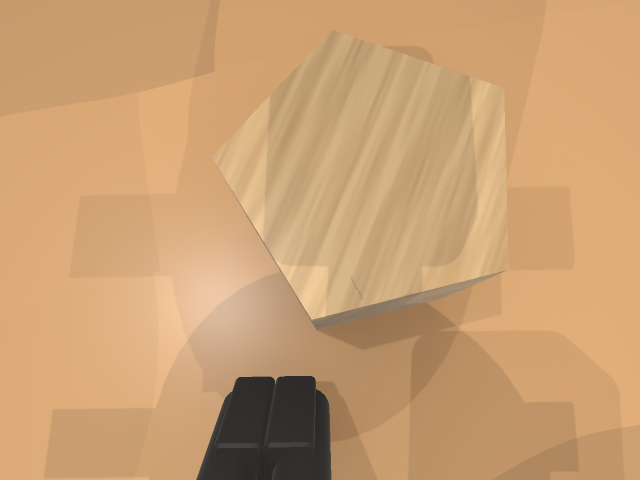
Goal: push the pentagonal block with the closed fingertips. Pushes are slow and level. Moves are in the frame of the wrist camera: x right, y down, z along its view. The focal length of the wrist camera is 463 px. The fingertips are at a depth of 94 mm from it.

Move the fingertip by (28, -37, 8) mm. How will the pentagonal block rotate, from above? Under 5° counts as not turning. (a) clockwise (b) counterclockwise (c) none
b
